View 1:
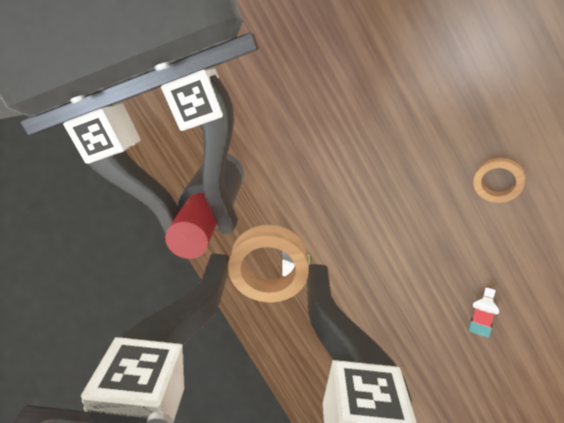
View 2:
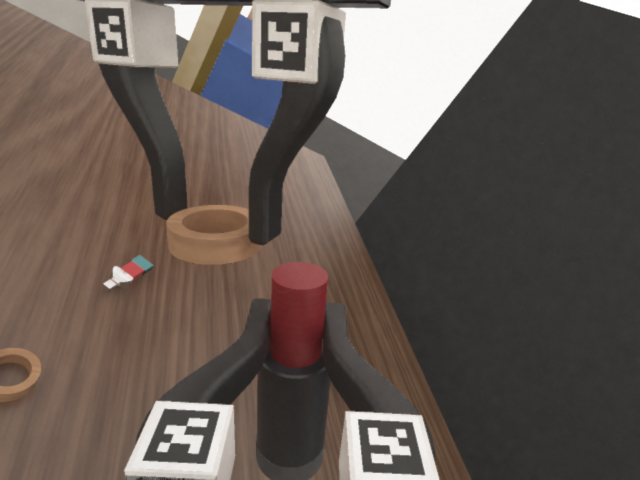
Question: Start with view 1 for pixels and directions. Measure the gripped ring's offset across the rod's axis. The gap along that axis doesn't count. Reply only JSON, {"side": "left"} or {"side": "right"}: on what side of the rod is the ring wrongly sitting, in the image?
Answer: {"side": "right"}

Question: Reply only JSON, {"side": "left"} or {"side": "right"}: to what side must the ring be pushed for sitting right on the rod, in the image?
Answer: {"side": "left"}
